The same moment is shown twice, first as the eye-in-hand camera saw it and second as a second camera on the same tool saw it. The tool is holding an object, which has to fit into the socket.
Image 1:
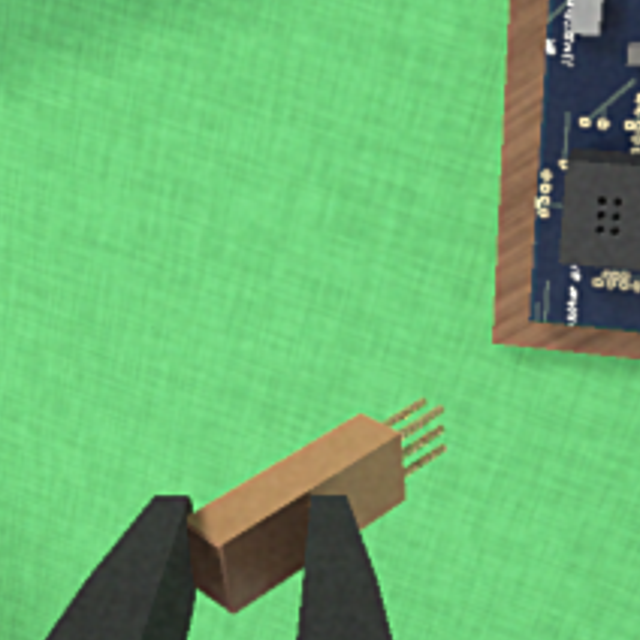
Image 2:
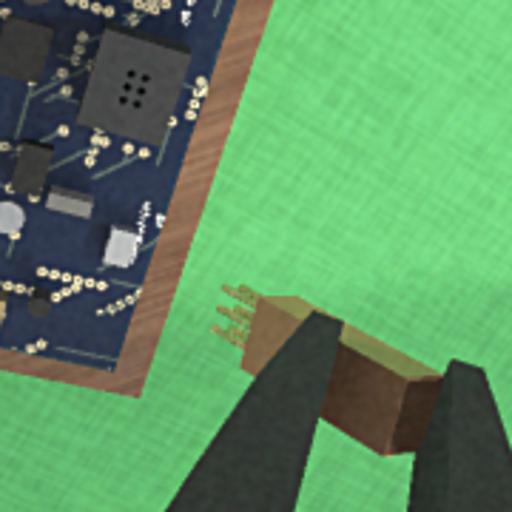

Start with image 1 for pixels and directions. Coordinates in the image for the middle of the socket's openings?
[608, 216]
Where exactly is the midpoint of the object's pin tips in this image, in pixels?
[434, 424]
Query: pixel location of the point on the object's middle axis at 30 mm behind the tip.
[221, 558]
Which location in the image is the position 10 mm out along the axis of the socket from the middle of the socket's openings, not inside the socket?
[603, 234]
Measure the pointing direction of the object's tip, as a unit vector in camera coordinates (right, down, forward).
[0.72, -0.40, 0.57]
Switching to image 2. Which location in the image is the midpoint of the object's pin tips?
[227, 307]
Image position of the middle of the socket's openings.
[134, 89]
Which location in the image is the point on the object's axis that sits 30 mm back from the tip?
[402, 408]
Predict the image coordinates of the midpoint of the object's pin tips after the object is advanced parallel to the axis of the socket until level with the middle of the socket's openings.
[194, 110]
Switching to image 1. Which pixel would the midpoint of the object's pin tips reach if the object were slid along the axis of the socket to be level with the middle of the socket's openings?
[542, 207]
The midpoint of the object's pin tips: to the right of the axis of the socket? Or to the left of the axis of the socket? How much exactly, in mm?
left, 11 mm
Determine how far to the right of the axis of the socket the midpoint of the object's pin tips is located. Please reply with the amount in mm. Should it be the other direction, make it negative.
-11
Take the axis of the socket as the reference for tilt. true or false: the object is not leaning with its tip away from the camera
true
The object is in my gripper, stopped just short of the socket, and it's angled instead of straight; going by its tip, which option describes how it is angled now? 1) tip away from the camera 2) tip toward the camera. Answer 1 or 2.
2
